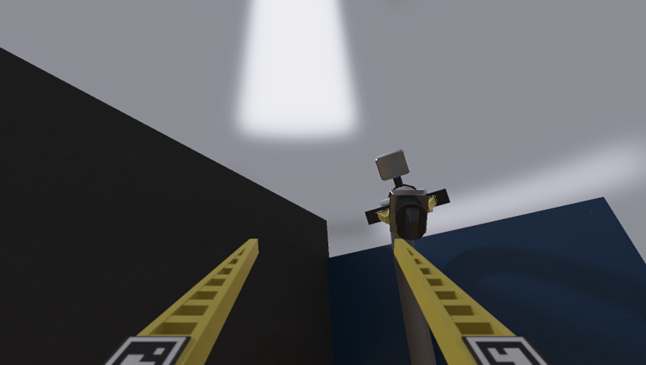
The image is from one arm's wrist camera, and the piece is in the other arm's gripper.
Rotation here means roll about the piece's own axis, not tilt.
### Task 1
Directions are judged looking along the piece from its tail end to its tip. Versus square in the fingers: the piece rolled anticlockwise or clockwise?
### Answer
Anticlockwise
